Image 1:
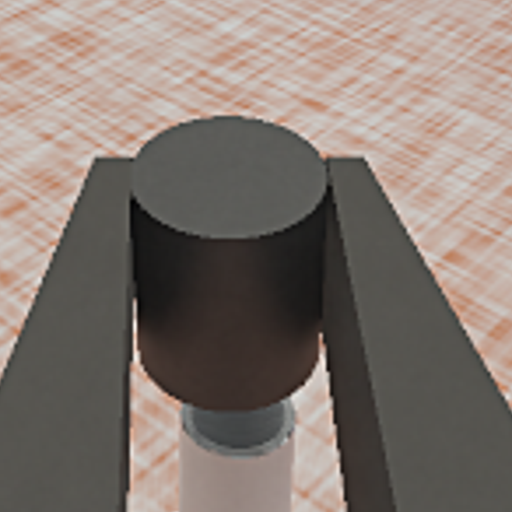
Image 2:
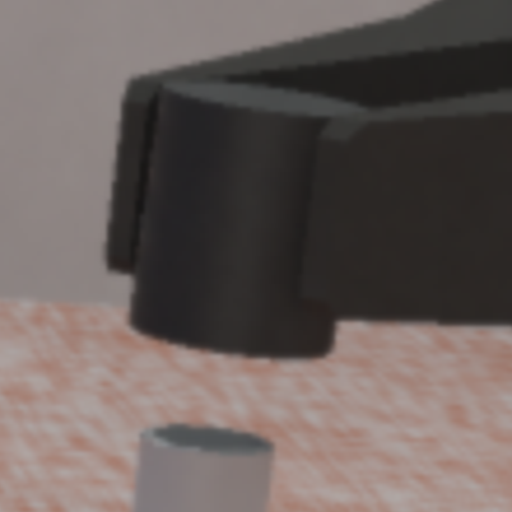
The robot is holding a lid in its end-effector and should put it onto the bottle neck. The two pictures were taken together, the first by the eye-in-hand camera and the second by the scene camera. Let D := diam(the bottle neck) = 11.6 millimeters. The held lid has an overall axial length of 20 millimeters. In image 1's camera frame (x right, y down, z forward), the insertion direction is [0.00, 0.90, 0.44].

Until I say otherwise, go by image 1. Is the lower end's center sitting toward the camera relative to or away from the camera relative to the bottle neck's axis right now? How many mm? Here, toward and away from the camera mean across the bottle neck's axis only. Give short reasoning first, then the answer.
Image 1: lower end at (228, 344), bottle neck at (237, 411)
Image 2: lower end at (229, 339), bottle neck at (207, 438)
Let g be the gap along the axis, d the offset away from image 1's camera, and s the offset to the right in image 1
s ≈ -1.1 mm
In image 1 it looks 6.1 mm out along the axis: 0.71 g + 0.71 d = 6.1
In image 2 it looks 8.5 mm out along the axis: 0.98 g - 0.15 d + 0.12 s = 8.5
Solving: g = 8.8 mm, d = -0.2 mm
=> toward, 0.2 mm

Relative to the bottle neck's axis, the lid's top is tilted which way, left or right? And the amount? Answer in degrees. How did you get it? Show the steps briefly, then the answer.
Lower end at (228, 344)
20 mm back along its center line: (228, 176)
If it were straight, that would be at (233, 172)
The difference has a component of 5.0 px left
At about 11.24 px/mm, that's 5.0 / 11.24 = 0.4 mm
Its top leans asin(0.4 / 20) = 1° that way, so its lower end points right
=> left, 1°

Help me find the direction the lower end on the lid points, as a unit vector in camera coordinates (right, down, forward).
[0.02, 0.88, 0.47]

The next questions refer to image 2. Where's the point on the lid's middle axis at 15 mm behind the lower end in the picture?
(256, 163)

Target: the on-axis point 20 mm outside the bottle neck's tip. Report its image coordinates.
(233, 204)

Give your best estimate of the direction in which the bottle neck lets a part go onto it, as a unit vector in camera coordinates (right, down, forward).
[-0.08, 0.95, 0.29]

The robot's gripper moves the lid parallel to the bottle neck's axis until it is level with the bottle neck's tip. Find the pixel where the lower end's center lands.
(218, 440)

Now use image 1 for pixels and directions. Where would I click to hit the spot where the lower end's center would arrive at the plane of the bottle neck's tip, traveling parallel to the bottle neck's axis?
(226, 411)
